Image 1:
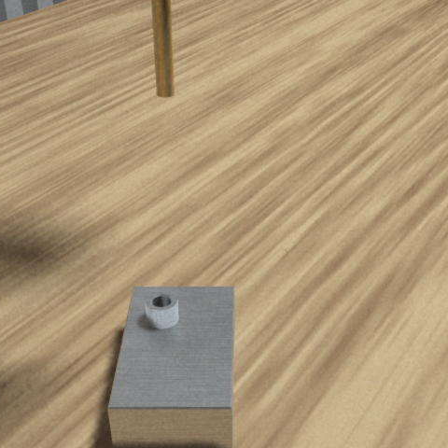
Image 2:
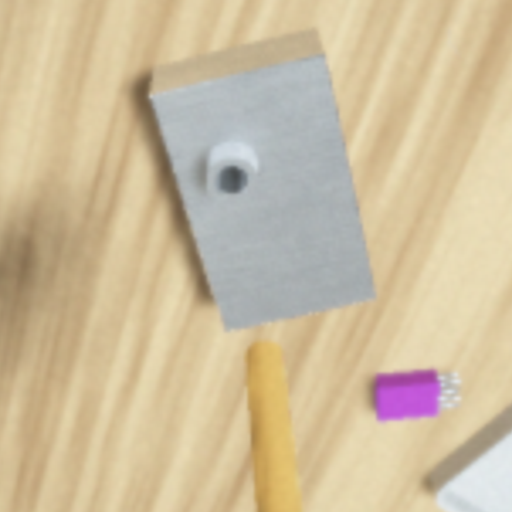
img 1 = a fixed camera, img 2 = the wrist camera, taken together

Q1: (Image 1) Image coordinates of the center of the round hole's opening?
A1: (161, 300)
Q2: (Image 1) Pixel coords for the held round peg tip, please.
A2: (165, 94)
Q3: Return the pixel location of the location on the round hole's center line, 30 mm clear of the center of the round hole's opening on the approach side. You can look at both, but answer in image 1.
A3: (156, 239)
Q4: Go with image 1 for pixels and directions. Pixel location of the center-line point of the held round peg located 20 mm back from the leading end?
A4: (162, 38)
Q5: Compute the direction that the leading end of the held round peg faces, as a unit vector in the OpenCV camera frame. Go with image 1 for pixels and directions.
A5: [-0.03, 0.81, 0.58]
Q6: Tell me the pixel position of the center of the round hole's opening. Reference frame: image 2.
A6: (232, 181)
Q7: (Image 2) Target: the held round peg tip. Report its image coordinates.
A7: (264, 355)
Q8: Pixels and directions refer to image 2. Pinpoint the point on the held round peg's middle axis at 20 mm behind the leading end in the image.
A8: (272, 437)
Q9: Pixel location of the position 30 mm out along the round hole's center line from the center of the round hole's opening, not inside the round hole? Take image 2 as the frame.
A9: (235, 241)
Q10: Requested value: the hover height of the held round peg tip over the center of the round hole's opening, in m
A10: 0.0858
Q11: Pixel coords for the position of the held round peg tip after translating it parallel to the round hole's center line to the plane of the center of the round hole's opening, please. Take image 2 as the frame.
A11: (246, 142)
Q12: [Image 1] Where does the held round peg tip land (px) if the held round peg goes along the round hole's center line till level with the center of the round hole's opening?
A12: (177, 286)
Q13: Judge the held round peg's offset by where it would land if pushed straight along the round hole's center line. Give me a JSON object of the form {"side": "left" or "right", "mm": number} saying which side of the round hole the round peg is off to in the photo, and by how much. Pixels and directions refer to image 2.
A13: {"side": "right", "mm": 4.1}
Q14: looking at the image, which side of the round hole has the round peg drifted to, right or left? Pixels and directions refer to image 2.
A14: right
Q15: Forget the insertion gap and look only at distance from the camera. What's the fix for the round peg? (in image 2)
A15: Move it away from the camera.
